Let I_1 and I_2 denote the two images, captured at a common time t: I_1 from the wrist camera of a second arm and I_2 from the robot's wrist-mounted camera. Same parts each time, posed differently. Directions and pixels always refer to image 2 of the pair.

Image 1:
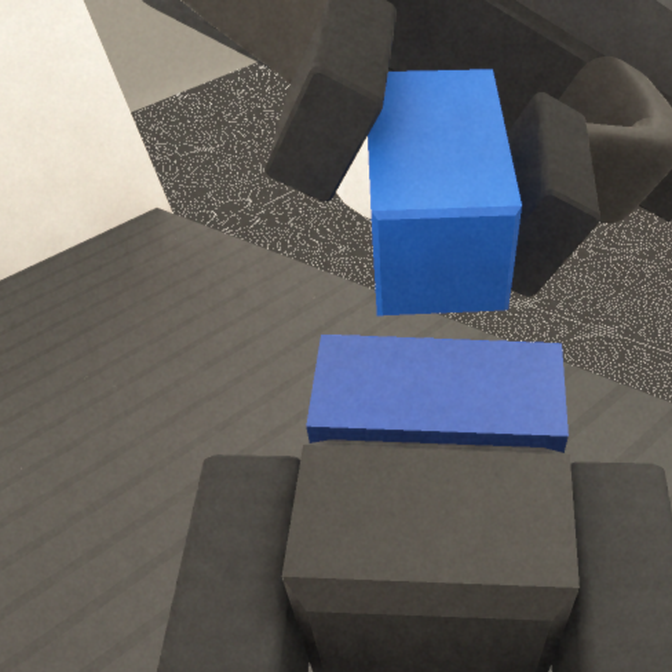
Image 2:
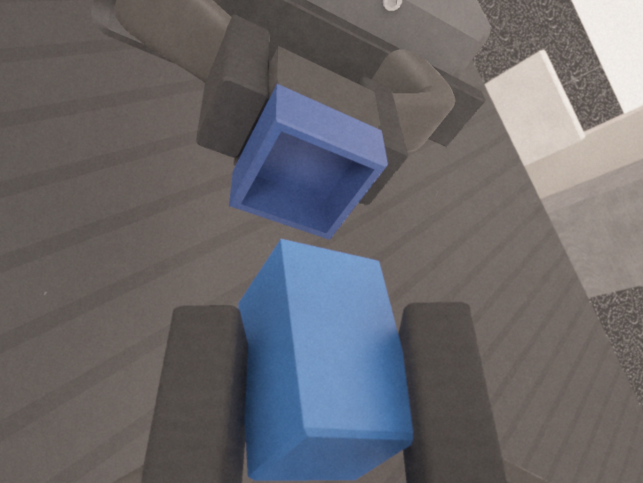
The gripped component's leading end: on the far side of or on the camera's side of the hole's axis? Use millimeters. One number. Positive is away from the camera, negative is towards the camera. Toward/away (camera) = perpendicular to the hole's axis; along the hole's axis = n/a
0.7
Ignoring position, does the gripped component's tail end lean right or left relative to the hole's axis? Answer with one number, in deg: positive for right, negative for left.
5.9
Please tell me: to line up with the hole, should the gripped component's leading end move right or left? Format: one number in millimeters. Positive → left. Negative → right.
-0.3
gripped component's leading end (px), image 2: (306, 278)
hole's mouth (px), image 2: (306, 187)

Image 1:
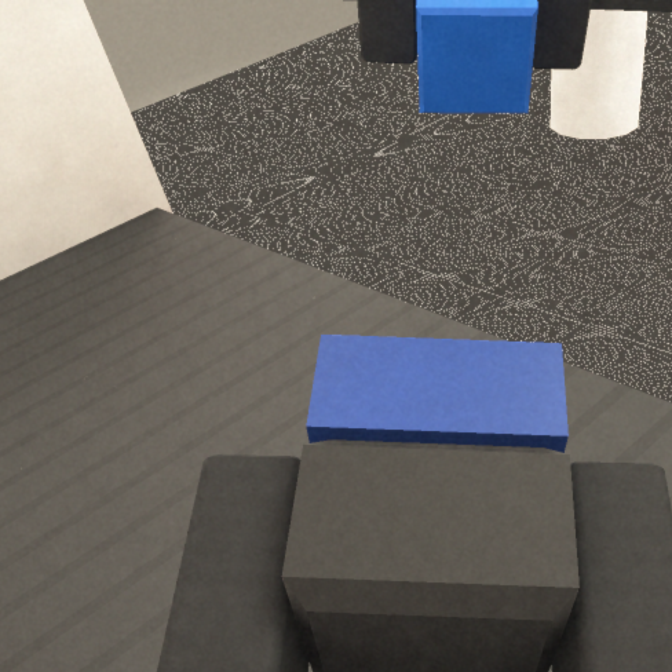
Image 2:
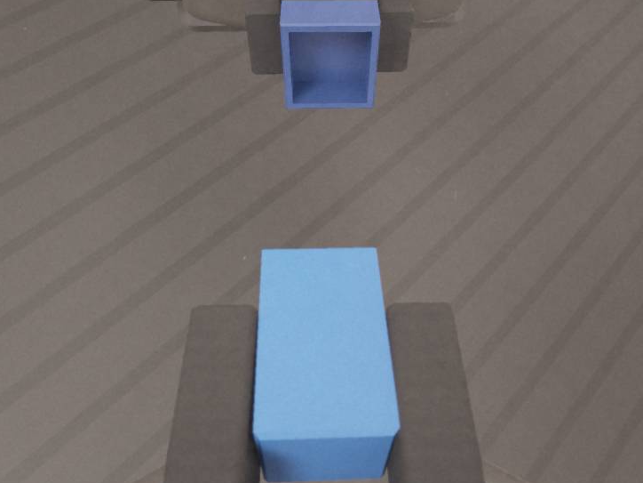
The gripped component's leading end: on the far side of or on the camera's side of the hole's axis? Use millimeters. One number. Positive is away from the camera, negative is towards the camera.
-1.4
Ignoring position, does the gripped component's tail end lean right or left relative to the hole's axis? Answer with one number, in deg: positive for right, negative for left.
1.5
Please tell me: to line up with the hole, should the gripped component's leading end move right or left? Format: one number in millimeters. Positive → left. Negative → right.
-3.1
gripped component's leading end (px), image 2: (318, 279)
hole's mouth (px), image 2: (330, 69)

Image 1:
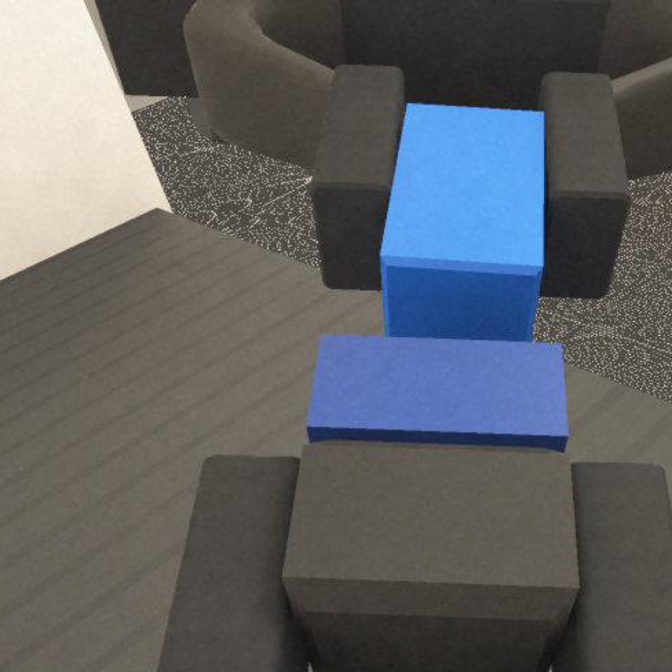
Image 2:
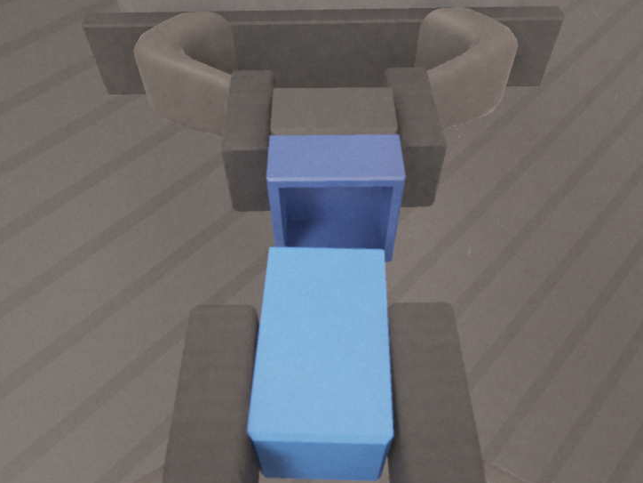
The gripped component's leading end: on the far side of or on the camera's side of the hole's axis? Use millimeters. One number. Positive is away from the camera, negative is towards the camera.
-0.5
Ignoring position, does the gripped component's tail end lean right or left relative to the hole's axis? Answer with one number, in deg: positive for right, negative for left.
-2.6
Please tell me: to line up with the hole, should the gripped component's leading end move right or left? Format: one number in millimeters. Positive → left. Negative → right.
-1.7
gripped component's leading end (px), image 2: (326, 278)
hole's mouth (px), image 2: (335, 225)

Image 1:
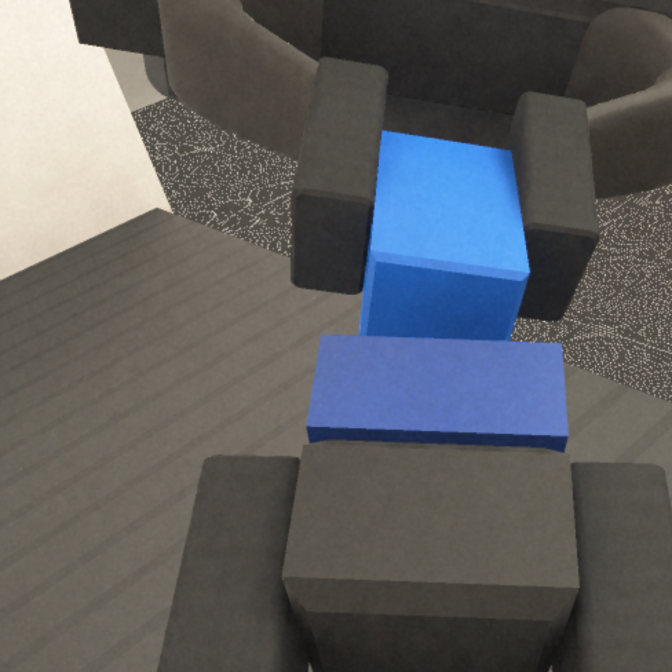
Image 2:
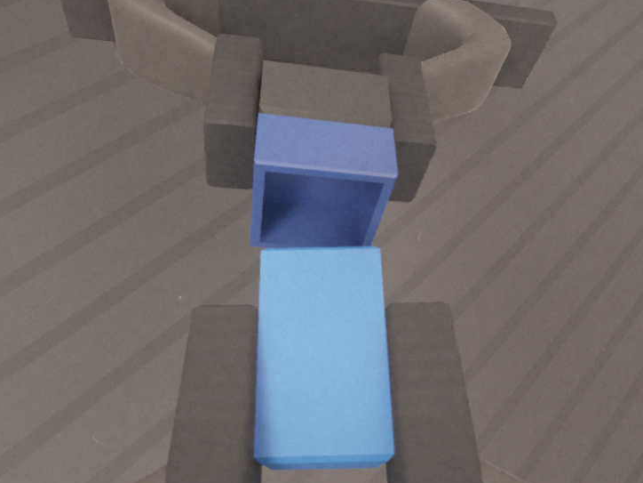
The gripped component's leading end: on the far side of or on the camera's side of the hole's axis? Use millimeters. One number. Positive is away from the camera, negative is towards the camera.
0.0
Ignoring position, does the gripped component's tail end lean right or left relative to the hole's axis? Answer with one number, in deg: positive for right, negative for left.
1.0
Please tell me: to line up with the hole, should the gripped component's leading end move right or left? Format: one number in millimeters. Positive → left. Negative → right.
0.6
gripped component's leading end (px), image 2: (320, 268)
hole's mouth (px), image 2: (317, 214)
